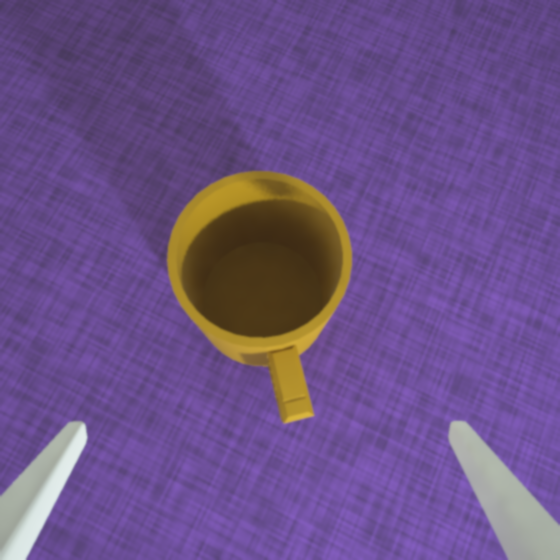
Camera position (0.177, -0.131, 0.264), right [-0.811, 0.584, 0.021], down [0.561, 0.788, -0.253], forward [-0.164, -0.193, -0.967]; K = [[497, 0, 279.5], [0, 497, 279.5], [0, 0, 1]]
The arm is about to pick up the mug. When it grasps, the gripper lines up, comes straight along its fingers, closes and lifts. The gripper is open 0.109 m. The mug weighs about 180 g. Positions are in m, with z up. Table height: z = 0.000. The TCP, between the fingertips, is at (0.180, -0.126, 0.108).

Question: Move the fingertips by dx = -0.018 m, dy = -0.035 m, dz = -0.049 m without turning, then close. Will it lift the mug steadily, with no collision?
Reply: Yes.

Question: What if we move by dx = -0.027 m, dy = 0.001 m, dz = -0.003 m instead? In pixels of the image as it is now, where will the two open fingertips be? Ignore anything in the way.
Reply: (167, 381) and (512, 381)

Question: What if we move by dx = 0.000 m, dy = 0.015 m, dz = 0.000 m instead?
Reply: (112, 475) and (482, 473)

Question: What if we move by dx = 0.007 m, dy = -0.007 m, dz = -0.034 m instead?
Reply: (91, 422) and (388, 422)

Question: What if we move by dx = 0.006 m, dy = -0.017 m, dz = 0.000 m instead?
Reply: (39, 396) and (398, 395)

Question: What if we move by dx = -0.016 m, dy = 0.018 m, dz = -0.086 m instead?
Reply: (202, 436) and (435, 435)

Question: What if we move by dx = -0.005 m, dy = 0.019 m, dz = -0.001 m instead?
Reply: (135, 473) and (501, 472)

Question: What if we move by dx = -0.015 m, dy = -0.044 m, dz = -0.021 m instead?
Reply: (80, 299) and (380, 301)
